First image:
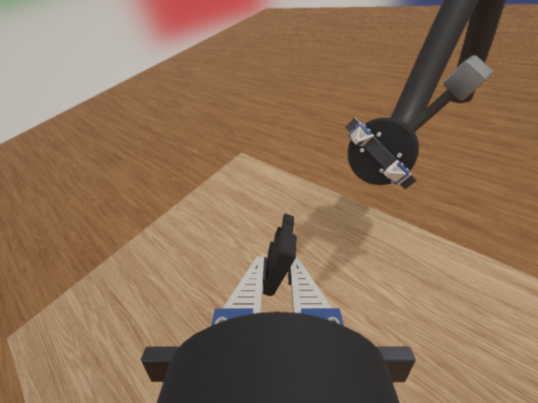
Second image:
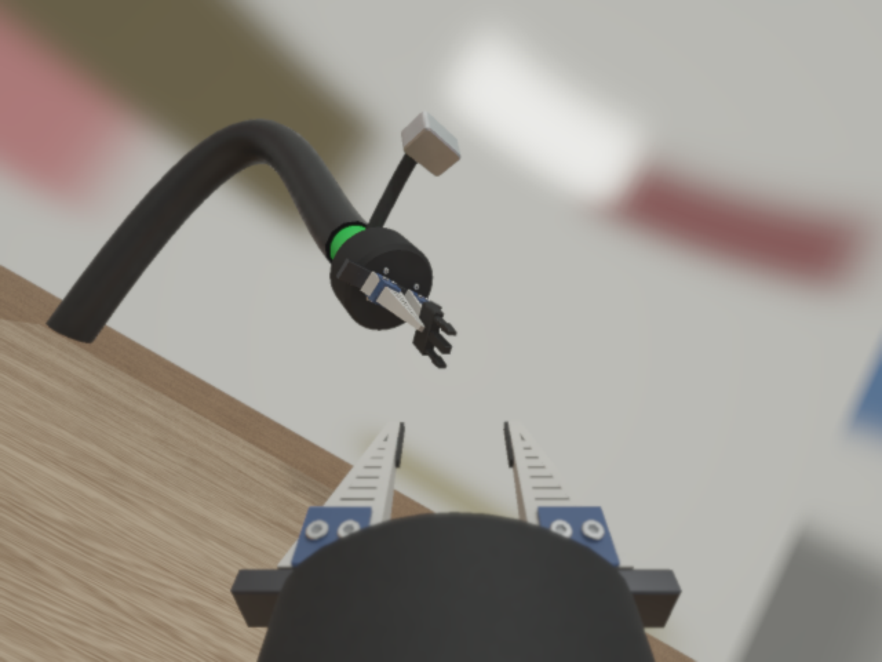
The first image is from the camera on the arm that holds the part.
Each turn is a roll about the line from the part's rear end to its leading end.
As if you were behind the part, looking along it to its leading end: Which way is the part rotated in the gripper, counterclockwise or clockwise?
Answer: clockwise
